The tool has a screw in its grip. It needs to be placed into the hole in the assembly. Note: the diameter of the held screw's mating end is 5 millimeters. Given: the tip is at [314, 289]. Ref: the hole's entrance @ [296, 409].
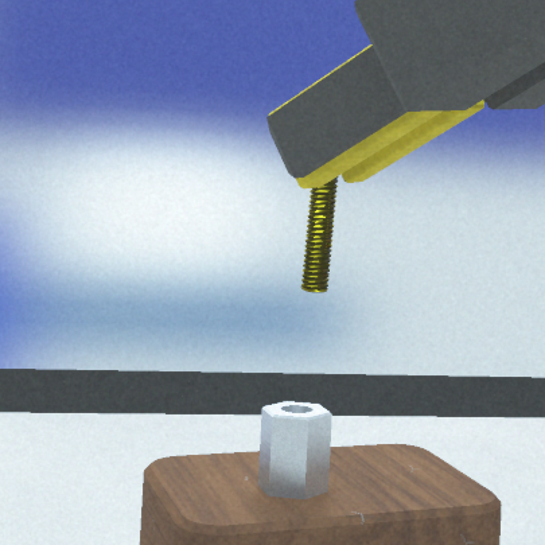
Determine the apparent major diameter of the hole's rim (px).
33 px

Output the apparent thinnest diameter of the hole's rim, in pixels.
8 px

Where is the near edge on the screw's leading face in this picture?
[314, 292]

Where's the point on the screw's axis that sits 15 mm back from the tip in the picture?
[322, 205]

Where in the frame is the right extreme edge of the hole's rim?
[313, 409]

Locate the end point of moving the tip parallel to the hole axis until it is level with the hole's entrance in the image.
[307, 411]

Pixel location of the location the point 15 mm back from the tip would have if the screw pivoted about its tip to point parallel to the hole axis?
[318, 204]

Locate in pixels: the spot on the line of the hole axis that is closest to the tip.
[303, 288]

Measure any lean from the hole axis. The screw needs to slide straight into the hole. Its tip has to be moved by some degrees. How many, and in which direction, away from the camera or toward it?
5.8 degrees, toward the camera.

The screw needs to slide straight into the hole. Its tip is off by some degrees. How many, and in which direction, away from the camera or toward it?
5.8 degrees, away from the camera.

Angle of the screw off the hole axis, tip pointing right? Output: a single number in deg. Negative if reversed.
-2.3

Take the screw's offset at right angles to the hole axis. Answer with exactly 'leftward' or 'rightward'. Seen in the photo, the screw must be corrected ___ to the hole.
leftward

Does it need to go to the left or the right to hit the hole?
left
